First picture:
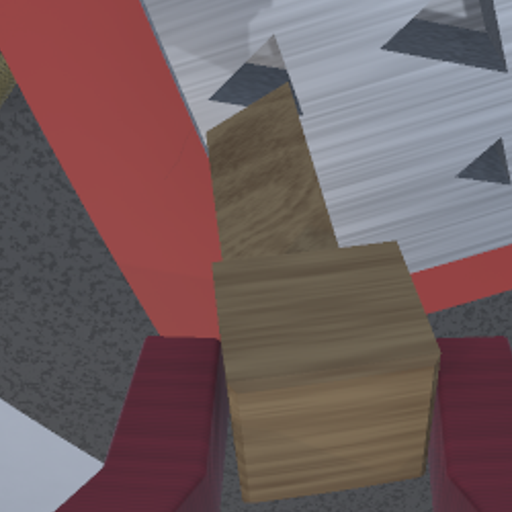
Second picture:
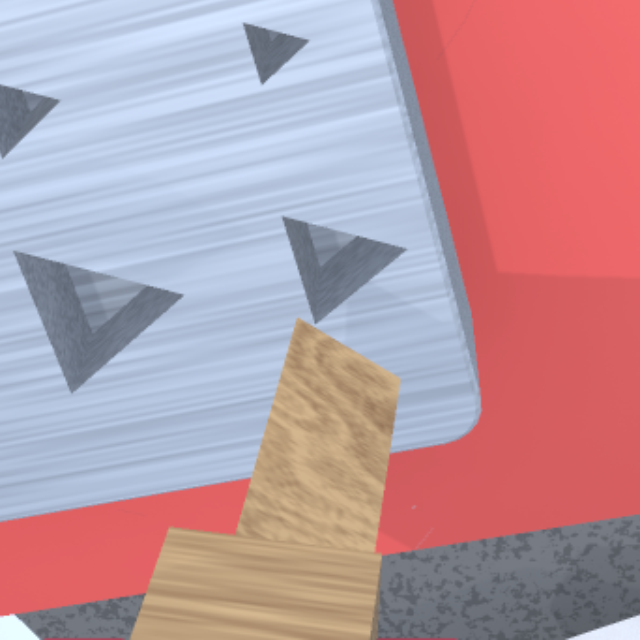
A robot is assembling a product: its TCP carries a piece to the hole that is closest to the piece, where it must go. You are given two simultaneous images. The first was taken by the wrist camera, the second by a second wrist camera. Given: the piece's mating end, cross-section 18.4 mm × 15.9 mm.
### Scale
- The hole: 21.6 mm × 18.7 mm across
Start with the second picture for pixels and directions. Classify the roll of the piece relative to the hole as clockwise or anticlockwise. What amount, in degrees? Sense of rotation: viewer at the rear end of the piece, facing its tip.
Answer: Clockwise, 16°
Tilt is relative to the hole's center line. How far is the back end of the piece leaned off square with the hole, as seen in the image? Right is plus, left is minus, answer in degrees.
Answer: -5°
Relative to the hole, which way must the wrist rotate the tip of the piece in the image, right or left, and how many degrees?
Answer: Left, 5 degrees
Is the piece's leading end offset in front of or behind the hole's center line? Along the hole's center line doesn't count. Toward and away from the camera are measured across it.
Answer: Behind
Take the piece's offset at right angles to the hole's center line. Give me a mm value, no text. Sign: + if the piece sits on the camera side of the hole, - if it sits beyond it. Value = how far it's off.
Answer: -5
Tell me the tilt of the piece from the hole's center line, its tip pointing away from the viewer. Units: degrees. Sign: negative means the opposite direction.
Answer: -1
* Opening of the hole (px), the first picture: [261, 83]
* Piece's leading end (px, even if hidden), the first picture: [261, 124]
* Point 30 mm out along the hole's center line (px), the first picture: [265, 165]
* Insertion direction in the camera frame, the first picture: [-0.09, -0.51, 0.86]
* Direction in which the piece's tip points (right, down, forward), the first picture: [-0.19, -0.49, 0.85]
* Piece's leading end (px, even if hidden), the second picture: [331, 368]
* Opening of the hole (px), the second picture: [334, 264]
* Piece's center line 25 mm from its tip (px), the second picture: [307, 472]
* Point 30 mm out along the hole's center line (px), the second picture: [328, 364]
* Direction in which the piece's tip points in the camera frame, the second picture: [0.18, -0.46, 0.87]
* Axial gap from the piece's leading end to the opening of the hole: 24 mm
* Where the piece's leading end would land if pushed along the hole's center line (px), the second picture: [336, 289]
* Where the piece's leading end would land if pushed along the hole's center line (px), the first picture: [258, 64]
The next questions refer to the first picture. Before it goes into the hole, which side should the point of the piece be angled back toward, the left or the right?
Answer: It should be angled back toward the right.
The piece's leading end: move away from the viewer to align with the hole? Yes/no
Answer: Yes
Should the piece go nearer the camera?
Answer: No
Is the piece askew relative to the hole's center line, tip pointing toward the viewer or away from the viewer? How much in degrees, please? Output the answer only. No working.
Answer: Away, 1°
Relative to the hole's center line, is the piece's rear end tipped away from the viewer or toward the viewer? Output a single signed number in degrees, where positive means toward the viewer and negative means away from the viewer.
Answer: 1
